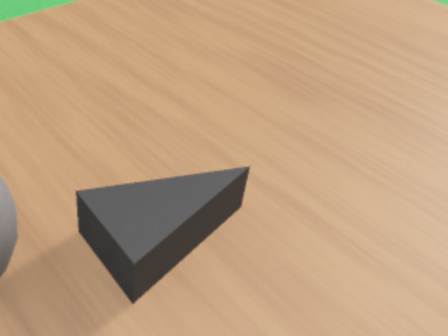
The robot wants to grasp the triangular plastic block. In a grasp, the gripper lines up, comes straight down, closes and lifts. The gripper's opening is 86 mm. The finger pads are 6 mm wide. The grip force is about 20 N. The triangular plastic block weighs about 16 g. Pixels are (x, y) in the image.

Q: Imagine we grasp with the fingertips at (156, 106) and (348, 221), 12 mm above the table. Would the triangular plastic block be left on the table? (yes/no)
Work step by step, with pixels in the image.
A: Way in: clear.
Between the pads: nothing. They close 6 mm to the side of it.
Answer: yes
